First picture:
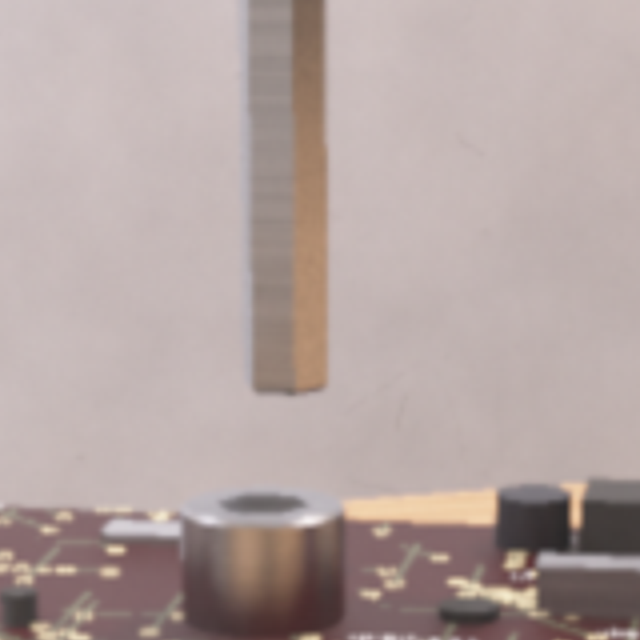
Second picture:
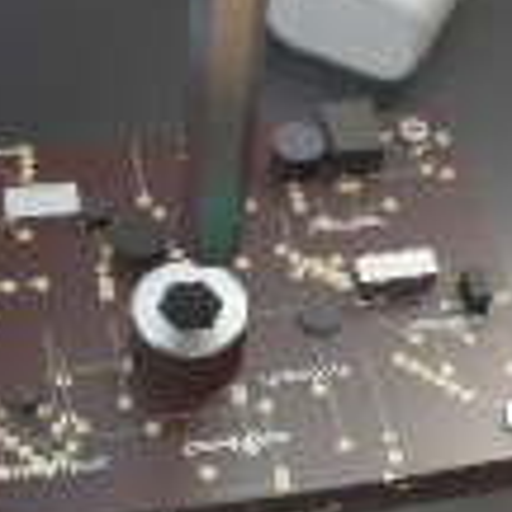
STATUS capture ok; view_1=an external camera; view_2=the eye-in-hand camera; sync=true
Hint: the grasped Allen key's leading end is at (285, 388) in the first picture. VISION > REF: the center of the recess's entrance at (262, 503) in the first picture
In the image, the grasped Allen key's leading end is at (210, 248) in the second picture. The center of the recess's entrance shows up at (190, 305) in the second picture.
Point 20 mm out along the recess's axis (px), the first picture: (261, 280)
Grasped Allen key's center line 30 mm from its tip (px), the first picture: (282, 39)
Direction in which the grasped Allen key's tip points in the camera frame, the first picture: [0.02, 0.95, 0.32]
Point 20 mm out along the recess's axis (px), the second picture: (199, 203)
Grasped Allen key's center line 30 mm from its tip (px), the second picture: (224, 67)
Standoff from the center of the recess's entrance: 10.4 mm
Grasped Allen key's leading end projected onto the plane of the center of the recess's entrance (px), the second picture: (205, 299)
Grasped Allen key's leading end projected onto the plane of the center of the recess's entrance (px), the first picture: (286, 503)

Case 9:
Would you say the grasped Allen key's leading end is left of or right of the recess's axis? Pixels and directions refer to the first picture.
Right

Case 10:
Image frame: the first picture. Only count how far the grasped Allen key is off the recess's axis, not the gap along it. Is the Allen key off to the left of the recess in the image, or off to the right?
It's off to the right.

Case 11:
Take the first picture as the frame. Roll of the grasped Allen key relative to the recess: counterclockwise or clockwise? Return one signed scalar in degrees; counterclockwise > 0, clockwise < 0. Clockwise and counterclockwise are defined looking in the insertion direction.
-7

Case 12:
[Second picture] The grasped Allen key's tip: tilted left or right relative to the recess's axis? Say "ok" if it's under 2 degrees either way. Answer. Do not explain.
ok

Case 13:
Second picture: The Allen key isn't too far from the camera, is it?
Yes, it is.

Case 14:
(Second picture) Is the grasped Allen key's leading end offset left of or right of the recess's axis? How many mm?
Right, 1.8 mm
